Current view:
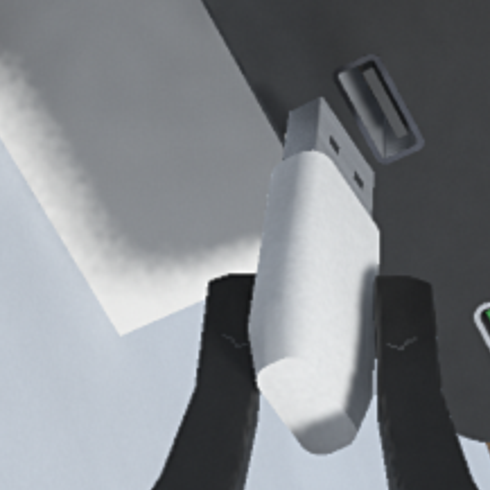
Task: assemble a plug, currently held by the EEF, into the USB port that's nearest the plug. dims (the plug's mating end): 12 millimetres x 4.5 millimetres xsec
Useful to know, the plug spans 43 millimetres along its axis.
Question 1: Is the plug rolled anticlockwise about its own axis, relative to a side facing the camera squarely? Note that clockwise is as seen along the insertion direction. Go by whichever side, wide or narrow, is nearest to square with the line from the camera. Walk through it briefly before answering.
Across its leading end, its midline runs from (315, 150) to (348, 134)
Square to the camera, that would run from (312, 140) to (351, 144)
So it's rolled about 35° anticlockwise
=> yes

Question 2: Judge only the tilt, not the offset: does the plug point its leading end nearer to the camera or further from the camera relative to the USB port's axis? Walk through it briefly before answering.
If it were straight, the plug would be seen about 27° from end-on
It's seen about 33° from end-on
Its rear end leans 33 - 27 = 6° further from the camera, so its leading end points nearer to the camera
=> nearer

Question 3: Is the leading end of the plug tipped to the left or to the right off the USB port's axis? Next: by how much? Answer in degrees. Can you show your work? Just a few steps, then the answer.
Leading end at (331, 142)
30 mm back along its center line: (315, 313)
If it were straight, that would be at (321, 284)
The difference has a component of 4.1 px to the left
At about 10.2 px/mm, that's 4.1 / 10.2 = 0.4 mm
Its rear end leans asin(0.4 / 30) = 1° that way, so its leading end points to the right
=> right, 1 degree

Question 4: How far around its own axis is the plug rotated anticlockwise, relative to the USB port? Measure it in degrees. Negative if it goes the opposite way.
3

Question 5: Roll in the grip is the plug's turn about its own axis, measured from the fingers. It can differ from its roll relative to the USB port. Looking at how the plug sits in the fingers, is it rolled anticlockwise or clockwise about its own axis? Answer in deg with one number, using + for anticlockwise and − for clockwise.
32

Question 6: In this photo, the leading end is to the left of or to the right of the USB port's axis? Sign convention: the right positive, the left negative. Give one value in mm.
-5.3
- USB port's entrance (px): (378, 109)
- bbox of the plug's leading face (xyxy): [288, 94, 374, 189]
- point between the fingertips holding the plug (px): (320, 287)
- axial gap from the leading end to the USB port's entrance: 8.7 mm
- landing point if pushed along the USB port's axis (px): (334, 109)
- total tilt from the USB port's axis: 6 degrees
